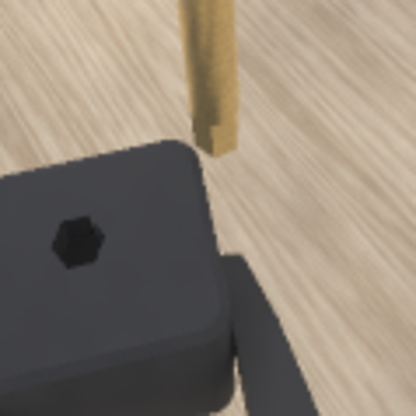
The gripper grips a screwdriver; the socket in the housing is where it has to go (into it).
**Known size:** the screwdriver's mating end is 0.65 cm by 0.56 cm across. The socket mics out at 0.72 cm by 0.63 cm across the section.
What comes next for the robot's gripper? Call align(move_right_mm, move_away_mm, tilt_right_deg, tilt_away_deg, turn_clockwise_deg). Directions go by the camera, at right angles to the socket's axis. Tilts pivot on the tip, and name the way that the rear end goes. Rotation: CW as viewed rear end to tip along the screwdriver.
align(-20.8, -7.1, 0, -3, 11)

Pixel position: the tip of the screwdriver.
(217, 136)

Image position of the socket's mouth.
(78, 241)

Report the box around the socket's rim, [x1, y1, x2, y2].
[52, 216, 104, 268]

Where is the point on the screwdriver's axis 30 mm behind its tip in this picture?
(207, 21)

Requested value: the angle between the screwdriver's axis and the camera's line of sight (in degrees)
25 degrees

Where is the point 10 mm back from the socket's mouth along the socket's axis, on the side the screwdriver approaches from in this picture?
(67, 216)

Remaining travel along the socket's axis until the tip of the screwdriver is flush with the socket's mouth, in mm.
5 mm

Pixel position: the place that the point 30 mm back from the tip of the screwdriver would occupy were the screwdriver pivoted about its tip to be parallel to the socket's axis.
(209, 33)

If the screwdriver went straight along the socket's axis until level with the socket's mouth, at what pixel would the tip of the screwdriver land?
(218, 151)
